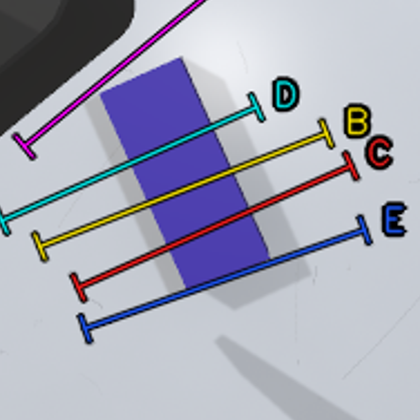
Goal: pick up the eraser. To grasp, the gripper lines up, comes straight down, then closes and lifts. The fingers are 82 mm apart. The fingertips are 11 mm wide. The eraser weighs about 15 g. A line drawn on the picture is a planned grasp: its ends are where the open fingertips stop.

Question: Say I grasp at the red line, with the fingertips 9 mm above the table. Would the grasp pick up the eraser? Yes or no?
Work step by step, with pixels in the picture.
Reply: Open fingertips: (78, 287) and (350, 165)
Way in: clear.
The fingers overlap it by 4 mm from their tips.
Width at the pads: 23 mm
Once gripped, the pads press on it head-on.
Weight: about 15 g
Center of mass: (185, 172), 16 mm horizontally from the middle of where it's gripped
The pads can hold that.
Answer: Yes
